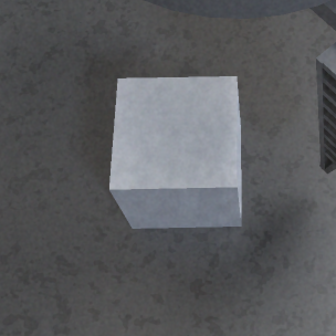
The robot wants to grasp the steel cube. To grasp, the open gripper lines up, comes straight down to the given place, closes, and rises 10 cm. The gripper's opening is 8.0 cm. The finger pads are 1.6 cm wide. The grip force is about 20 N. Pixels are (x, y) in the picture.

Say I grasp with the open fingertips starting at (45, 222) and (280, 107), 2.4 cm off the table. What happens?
It's held firmly, and lifts cleanly.
